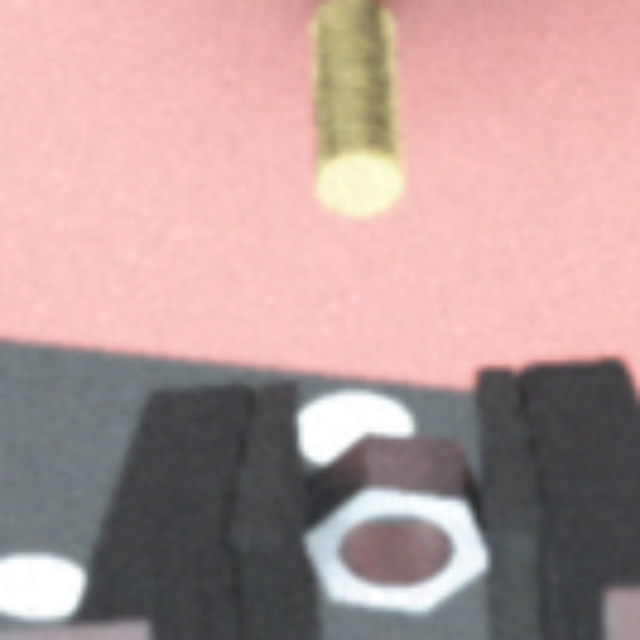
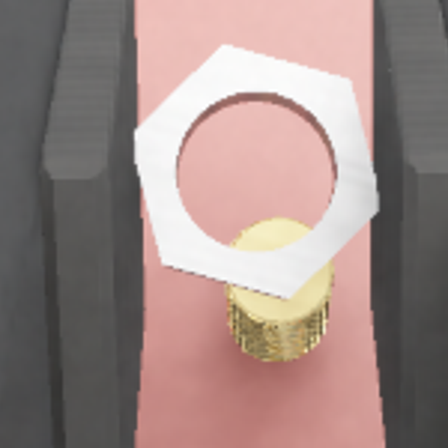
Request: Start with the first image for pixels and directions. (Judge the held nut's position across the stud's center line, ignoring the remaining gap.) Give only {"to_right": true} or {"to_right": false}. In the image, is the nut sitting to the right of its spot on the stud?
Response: {"to_right": true}
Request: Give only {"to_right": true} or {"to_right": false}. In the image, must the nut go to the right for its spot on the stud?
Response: {"to_right": false}
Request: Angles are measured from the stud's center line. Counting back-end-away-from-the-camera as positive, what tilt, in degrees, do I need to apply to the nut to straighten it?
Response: 8 degrees
